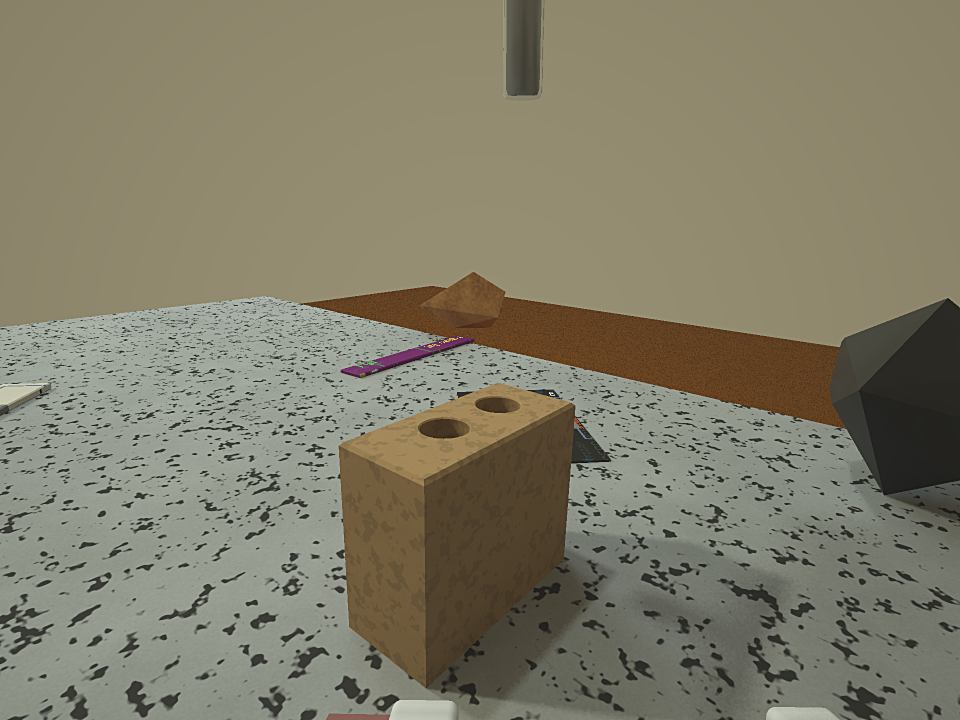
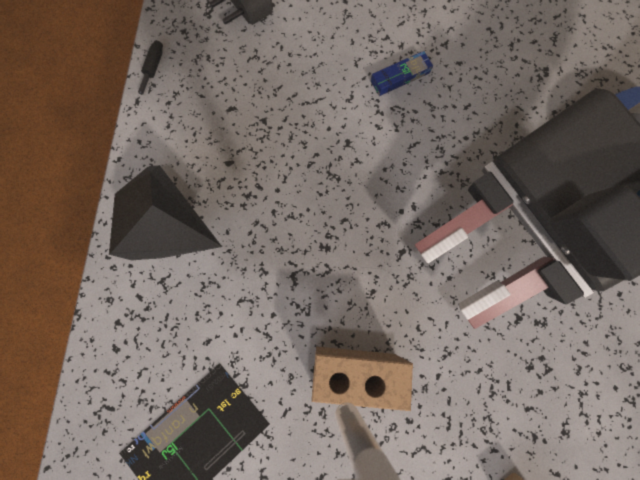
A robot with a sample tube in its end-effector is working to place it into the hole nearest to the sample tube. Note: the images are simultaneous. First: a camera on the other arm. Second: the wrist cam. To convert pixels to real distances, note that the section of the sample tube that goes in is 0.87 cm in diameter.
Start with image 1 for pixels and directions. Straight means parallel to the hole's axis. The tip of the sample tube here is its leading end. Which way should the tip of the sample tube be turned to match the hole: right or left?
Left

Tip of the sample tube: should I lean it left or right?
Left.

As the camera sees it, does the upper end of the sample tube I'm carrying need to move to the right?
Yes

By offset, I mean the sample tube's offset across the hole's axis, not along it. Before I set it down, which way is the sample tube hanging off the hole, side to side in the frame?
Right

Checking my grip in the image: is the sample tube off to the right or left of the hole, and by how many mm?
Right, 3 mm
